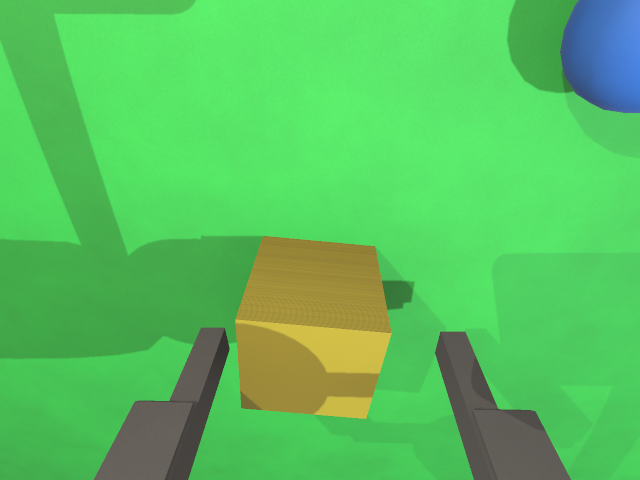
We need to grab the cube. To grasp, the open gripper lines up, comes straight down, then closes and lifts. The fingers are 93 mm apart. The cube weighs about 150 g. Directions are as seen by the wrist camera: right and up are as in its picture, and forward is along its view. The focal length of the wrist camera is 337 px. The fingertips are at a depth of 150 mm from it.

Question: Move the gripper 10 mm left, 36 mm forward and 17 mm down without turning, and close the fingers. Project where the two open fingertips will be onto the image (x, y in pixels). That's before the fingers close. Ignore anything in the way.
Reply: (227, 349) and (395, 352)

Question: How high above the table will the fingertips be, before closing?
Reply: 13 mm

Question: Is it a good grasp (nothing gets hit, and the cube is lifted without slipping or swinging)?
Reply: No
